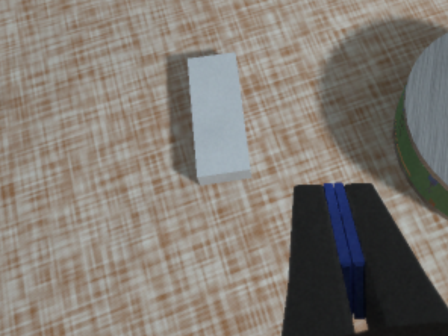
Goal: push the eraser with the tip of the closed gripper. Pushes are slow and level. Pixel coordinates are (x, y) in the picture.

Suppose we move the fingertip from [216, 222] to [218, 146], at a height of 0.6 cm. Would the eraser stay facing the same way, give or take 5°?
Yes
